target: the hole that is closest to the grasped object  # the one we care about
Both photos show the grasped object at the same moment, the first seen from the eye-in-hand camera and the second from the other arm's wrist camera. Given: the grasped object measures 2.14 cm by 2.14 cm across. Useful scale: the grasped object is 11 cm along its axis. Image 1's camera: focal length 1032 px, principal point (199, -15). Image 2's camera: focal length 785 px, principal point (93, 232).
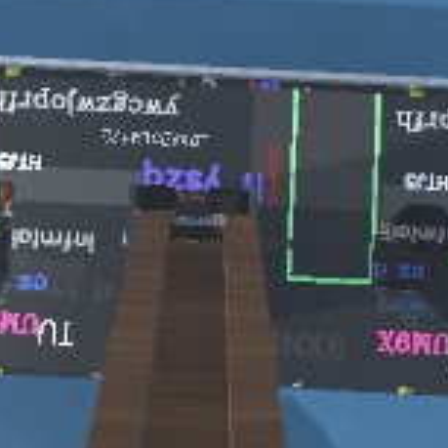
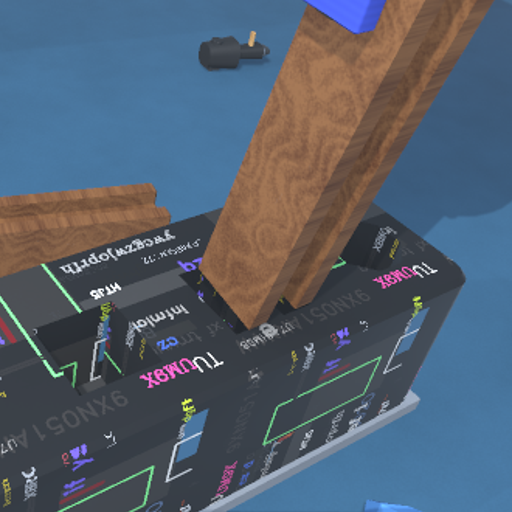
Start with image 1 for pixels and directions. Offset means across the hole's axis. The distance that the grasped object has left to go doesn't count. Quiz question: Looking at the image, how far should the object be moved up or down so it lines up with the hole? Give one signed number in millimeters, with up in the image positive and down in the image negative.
+2.2 mm
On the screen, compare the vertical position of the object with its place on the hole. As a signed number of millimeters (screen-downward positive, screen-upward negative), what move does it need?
-2.2 mm
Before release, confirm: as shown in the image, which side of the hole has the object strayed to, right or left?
Right
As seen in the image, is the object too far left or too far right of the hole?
Too far right
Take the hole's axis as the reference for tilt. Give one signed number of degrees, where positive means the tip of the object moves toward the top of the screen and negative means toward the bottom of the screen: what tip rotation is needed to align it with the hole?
-10
